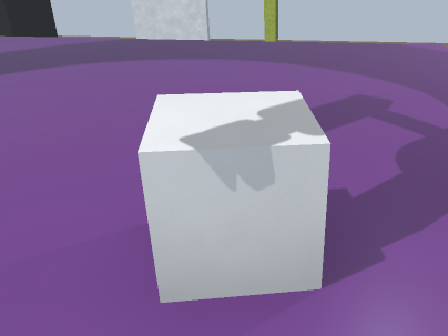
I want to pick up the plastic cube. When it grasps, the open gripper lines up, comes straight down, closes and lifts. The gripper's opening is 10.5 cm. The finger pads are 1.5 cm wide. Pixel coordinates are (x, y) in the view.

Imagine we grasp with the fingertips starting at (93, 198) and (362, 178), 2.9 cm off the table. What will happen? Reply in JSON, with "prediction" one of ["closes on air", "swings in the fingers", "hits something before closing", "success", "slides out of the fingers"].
{"prediction": "success"}
